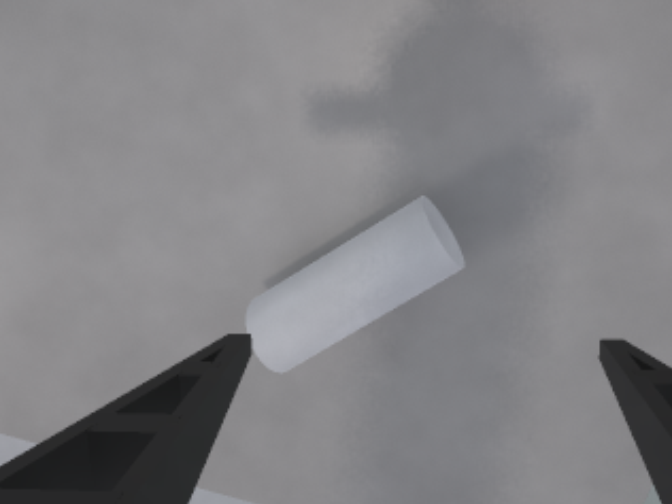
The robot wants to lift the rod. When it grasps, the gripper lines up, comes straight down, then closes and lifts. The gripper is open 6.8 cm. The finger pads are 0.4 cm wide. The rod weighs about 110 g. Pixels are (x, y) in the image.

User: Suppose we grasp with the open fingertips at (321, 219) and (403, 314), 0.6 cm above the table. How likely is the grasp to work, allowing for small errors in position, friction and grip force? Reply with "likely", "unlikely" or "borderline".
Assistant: likely
